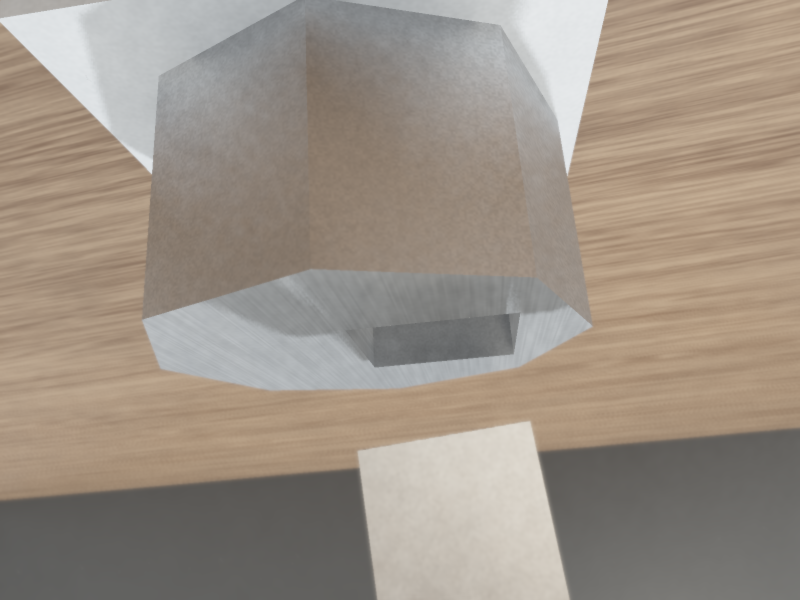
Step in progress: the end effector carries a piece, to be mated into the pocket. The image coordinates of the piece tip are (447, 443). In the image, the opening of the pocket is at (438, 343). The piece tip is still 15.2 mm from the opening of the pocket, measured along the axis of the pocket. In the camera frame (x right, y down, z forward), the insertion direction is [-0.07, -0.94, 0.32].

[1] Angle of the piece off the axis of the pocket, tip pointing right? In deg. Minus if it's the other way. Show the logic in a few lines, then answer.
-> Tip at (447, 443)
10 mm back along its center line: (459, 513)
If it were straight, that would be at (453, 514)
The difference has a component of 6.3 px right
At about 7.01 px/mm, that's 6.3 / 7.01 = 0.9 mm
Its back end leans asin(0.9 / 10) = 5° that way, so its tip points left
Answer: -5
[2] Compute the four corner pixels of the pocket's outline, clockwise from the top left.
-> (345, 330), (520, 312), (513, 354), (374, 367)
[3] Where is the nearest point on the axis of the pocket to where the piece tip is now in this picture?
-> (447, 443)
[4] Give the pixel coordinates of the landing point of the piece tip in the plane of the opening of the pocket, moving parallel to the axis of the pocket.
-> (438, 344)
